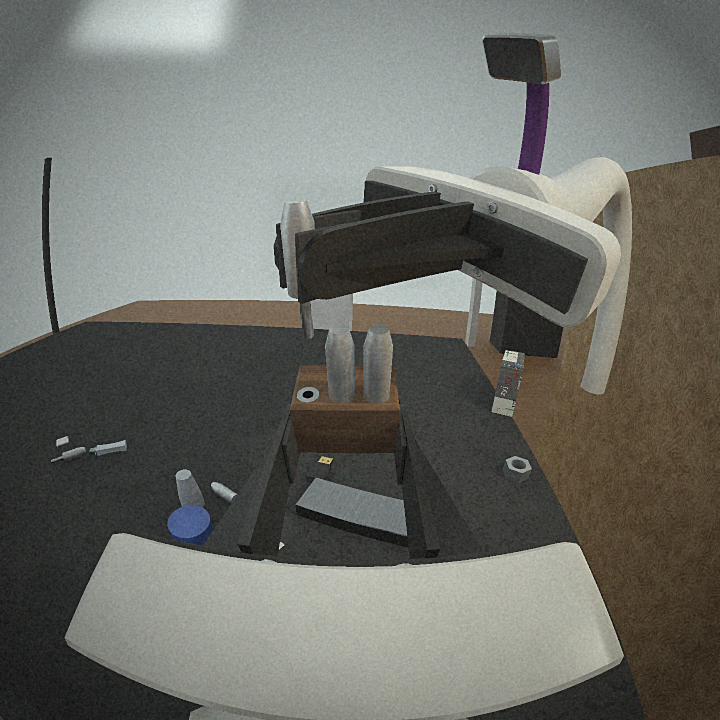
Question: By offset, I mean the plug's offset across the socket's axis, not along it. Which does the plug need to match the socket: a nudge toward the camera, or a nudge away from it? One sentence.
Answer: It needs a nudge toward the camera.
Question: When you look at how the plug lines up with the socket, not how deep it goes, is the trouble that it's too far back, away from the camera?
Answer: Yes
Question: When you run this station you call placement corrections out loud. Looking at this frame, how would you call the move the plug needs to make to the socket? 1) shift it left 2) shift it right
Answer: 1
